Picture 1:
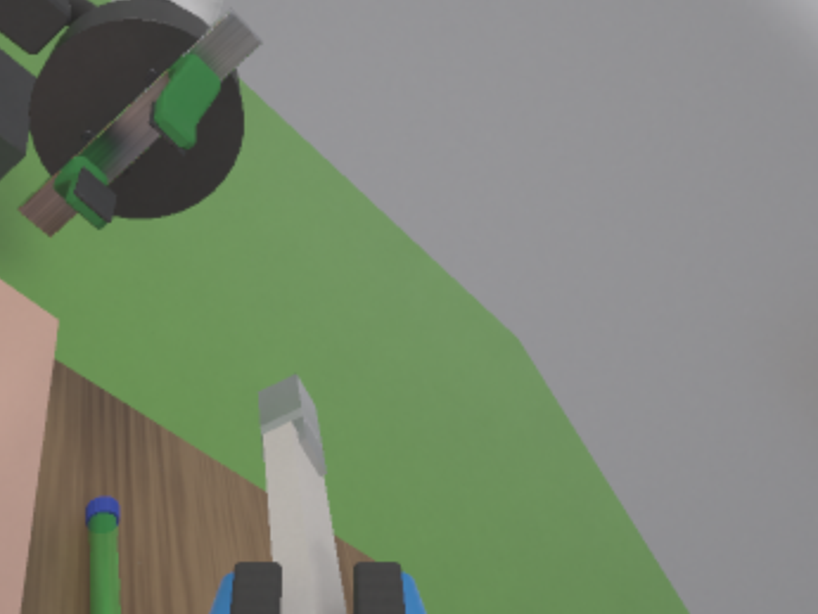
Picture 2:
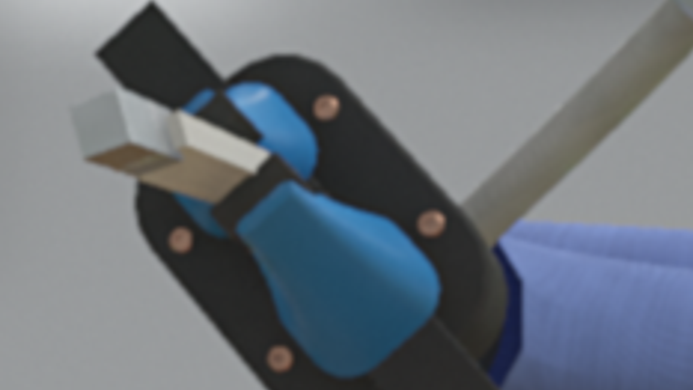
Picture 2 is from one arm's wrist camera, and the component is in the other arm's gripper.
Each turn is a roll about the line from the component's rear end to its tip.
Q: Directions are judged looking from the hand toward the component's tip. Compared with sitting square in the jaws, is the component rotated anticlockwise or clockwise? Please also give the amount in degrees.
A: Anticlockwise, 26 degrees
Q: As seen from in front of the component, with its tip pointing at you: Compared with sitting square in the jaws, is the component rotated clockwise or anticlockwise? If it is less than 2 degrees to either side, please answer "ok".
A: Clockwise
